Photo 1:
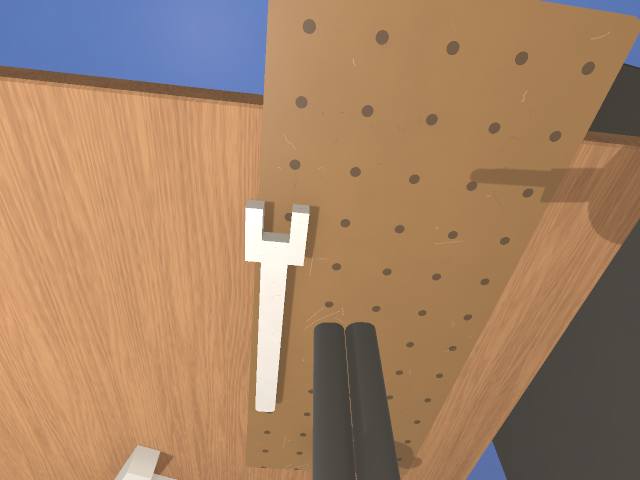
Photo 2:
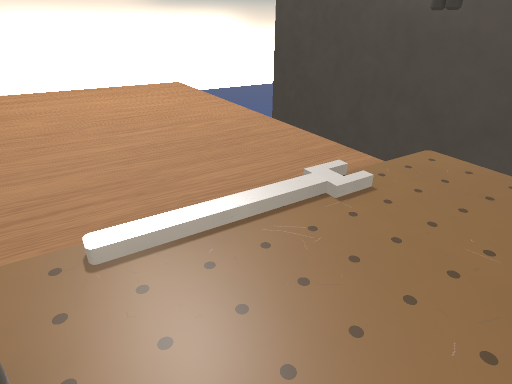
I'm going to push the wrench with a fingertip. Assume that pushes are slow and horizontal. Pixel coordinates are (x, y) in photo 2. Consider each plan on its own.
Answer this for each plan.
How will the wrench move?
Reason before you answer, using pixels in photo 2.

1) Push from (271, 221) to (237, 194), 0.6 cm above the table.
Center of mass: (260, 199)
Looking along the push, its line passes 1.2 cm left of the center of mass.
Pushing on the left turns it clockwise.
Answer: It slides, and turns clockwise by about 20° (seen from above).

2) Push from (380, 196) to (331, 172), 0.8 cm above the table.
Center of mass: (260, 199)
Looking along the push, its line passes 9.0 cm right of the center of mass.
Pushing on the right turns it counterclockwise.
Answer: It slides, and turns counterclockwise by about 15° (seen from above).

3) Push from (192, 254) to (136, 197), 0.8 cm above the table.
Center of mass: (260, 199)
Looking along the push, its line passes 8.4 cm left of the center of mass.
Pushing on the left turns it clockwise.
Answer: It slides, and turns clockwise by about 25° (seen from above).
